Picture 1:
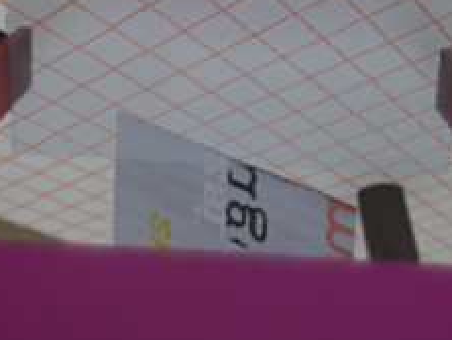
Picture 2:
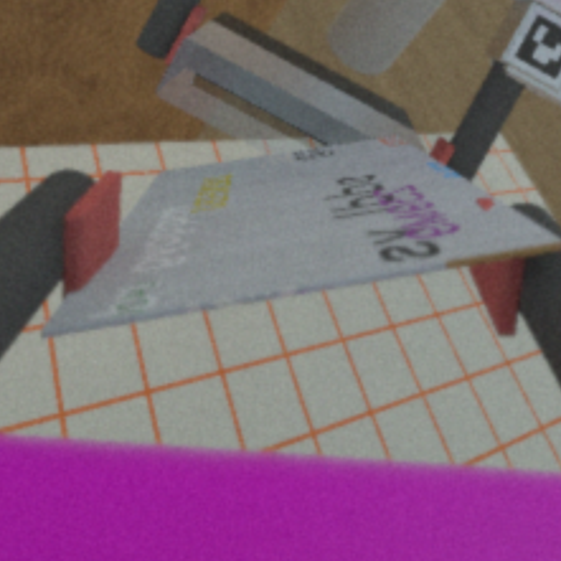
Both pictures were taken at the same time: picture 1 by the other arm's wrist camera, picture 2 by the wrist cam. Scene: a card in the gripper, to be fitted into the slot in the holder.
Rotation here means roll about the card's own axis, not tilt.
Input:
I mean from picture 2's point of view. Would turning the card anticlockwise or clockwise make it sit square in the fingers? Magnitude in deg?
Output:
clockwise, 12.0°
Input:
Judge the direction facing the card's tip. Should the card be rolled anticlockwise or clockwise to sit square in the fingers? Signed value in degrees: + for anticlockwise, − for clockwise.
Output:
+12.0
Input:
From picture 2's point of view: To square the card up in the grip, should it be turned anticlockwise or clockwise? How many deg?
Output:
clockwise, 12.0°
